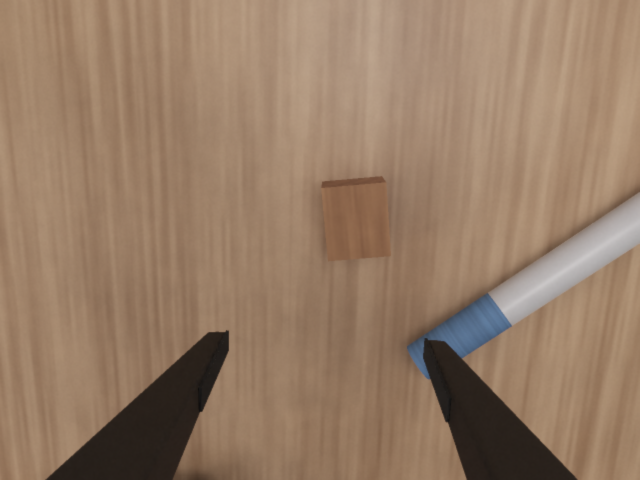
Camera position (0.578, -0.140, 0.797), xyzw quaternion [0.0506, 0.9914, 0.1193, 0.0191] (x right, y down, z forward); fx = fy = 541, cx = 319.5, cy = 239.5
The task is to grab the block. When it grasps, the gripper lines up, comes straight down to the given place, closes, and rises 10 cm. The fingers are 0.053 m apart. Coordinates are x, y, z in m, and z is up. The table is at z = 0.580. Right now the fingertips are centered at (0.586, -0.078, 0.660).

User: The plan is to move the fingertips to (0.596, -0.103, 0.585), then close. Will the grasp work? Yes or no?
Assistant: No
